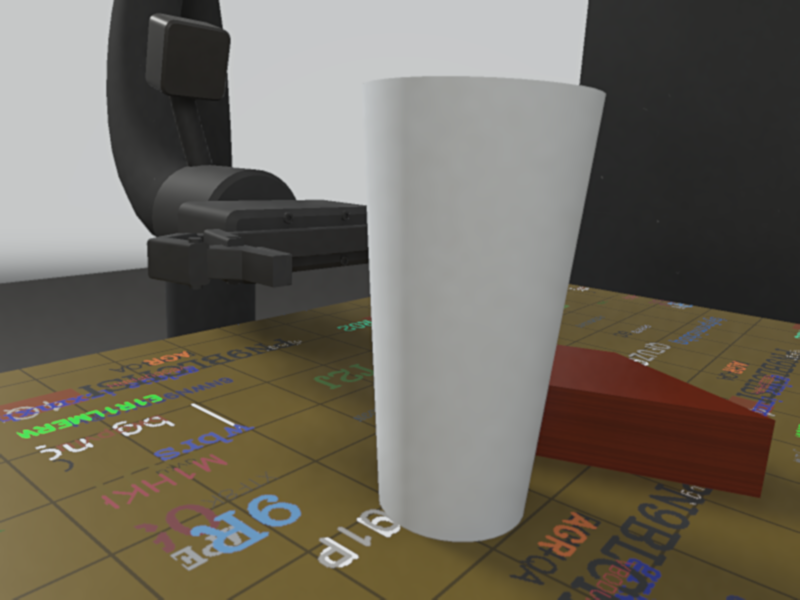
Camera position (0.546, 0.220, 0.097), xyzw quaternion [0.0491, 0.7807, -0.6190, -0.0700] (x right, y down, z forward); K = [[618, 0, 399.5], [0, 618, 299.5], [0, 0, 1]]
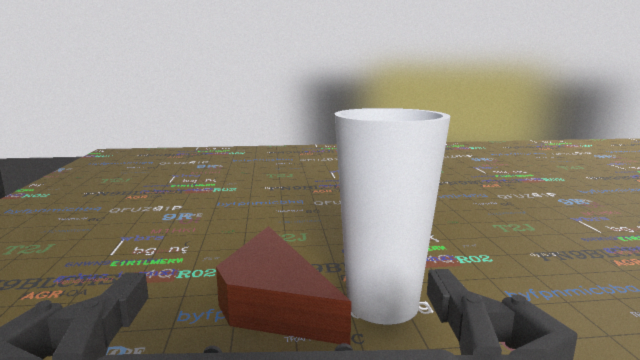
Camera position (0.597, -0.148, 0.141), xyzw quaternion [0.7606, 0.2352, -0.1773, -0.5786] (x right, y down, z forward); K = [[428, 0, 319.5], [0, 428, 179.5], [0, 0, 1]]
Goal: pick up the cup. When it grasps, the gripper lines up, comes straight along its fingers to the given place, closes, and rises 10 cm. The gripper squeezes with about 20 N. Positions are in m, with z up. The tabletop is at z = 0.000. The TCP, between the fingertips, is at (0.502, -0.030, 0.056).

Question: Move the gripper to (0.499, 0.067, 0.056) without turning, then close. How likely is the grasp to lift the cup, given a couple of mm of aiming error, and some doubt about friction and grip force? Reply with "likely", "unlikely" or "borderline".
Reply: likely

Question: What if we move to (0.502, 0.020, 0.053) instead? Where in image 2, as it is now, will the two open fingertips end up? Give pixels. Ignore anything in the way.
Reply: (238, 248) and (463, 246)

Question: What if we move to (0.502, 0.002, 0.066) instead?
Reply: (208, 236) and (454, 234)

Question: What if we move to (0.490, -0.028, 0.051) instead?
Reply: (134, 287) and (399, 284)

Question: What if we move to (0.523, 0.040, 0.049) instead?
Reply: (298, 251) and (516, 249)

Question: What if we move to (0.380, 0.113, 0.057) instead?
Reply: (212, 168) and (347, 167)

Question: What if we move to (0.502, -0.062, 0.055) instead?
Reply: (60, 329) and (391, 324)

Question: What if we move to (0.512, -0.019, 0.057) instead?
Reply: (186, 281) and (461, 278)
